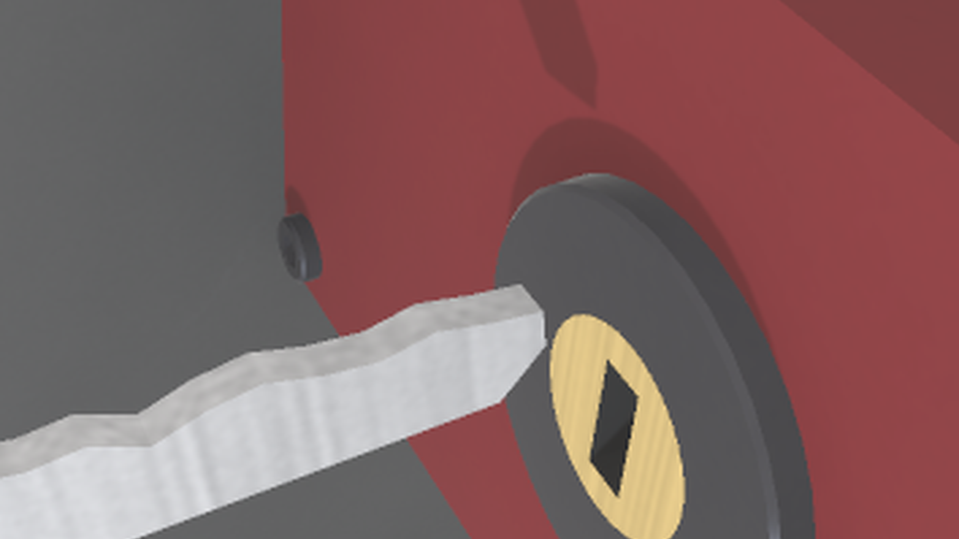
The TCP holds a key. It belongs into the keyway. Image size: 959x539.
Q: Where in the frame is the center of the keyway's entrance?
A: (613, 430)
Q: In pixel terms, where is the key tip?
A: (533, 314)
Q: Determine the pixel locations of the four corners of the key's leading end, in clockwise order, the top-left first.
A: (520, 284), (543, 311), (545, 345), (523, 317)
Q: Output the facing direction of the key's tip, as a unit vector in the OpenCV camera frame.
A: [0.93, -0.33, 0.16]
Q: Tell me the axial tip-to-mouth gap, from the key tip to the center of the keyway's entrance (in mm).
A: 5 mm
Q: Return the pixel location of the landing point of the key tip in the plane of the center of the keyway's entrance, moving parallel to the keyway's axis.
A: (611, 289)
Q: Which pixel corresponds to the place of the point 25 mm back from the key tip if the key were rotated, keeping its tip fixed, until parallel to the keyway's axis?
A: (105, 451)
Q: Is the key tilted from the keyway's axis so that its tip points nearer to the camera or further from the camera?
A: Nearer
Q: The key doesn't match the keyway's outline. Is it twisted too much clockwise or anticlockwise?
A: anticlockwise
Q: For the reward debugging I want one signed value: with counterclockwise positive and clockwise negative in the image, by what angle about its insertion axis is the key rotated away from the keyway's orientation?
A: 6°
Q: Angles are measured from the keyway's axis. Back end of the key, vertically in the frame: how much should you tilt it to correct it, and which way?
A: 2°, up
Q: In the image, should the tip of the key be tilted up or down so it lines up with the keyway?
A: down
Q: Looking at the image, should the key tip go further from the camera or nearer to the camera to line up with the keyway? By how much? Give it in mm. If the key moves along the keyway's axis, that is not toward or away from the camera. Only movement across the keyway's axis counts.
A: Further, 6 mm
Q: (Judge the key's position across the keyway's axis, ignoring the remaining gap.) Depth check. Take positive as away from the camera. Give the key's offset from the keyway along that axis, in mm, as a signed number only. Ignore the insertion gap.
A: -6
